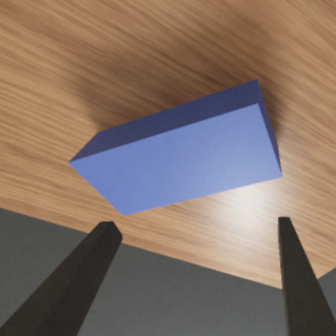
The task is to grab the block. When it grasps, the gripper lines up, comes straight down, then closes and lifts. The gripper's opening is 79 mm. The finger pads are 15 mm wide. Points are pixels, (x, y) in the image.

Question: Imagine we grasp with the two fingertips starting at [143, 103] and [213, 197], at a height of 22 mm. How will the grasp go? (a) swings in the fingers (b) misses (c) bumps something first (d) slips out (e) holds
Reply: e
